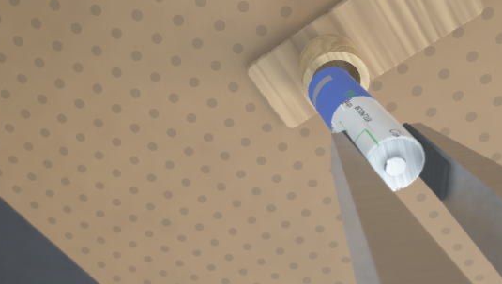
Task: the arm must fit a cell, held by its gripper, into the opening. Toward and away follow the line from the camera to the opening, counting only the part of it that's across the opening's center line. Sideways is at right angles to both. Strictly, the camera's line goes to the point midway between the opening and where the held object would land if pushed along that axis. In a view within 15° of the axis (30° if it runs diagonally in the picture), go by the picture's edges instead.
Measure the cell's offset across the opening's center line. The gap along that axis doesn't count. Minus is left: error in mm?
-2.7 mm
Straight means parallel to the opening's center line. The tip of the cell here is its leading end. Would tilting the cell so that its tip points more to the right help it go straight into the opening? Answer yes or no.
yes
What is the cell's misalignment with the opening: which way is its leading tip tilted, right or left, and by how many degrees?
Left, 9 degrees
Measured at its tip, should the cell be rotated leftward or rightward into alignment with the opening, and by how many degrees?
Rightward, 9°
